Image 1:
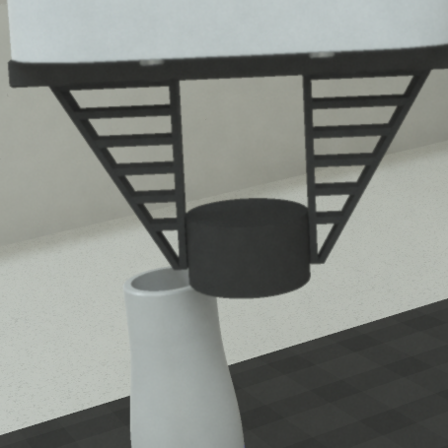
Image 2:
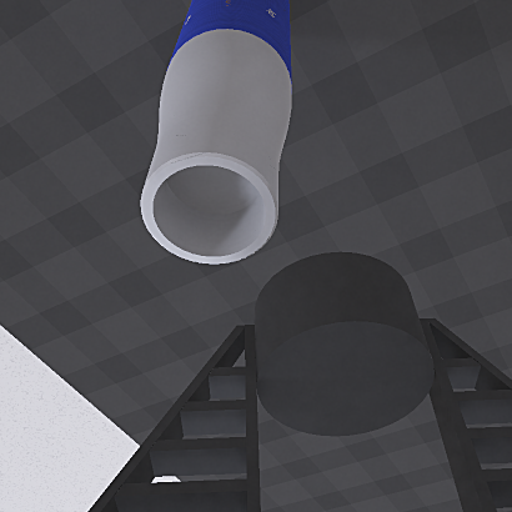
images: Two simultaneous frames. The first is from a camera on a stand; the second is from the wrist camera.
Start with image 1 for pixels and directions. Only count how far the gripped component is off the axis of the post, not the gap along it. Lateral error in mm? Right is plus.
18.9 mm
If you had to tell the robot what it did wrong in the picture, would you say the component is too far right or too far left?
I'd say it's too far right.
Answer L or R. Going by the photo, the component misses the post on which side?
R
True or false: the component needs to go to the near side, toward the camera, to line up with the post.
False
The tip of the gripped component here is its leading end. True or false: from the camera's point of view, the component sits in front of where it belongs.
True
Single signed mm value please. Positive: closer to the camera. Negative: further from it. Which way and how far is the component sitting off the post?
20.3
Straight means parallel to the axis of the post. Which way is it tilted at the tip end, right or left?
left
